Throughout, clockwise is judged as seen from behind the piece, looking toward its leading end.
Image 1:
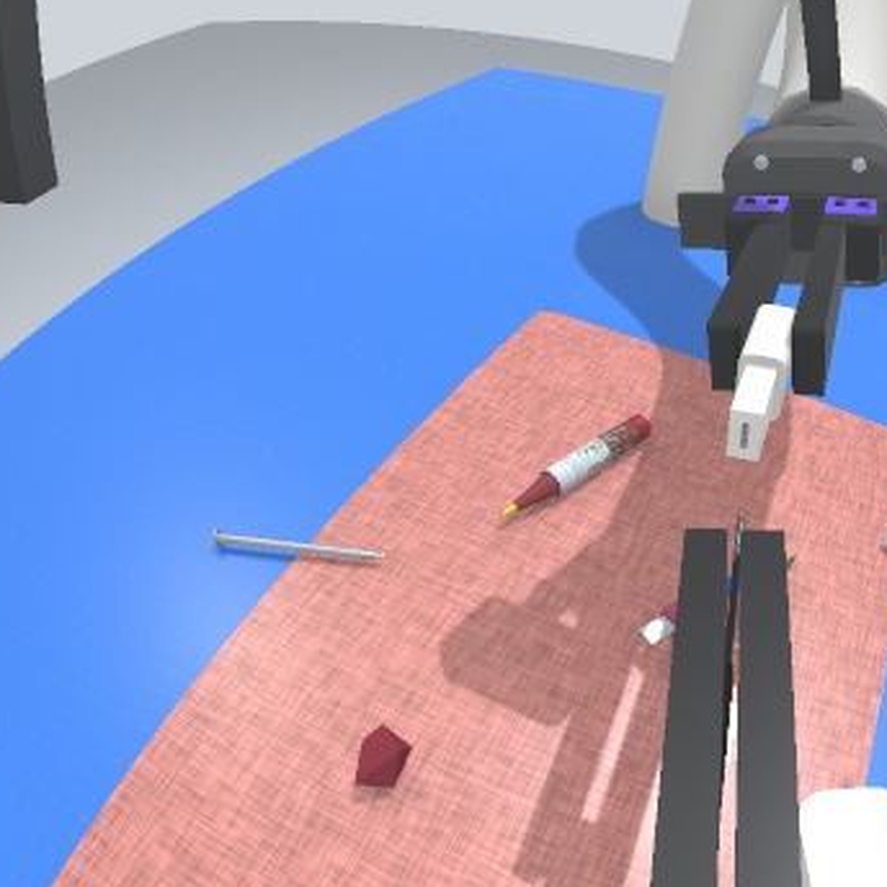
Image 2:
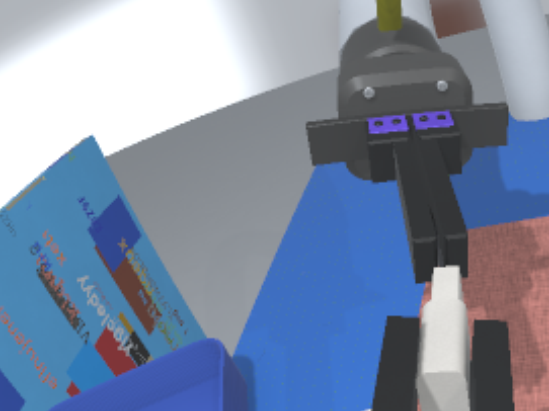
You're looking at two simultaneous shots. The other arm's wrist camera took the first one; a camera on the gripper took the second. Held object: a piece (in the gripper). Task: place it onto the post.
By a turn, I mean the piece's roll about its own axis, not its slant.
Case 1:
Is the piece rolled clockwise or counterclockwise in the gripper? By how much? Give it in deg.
counterclockwise, 8 deg
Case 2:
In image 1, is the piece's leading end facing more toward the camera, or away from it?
toward
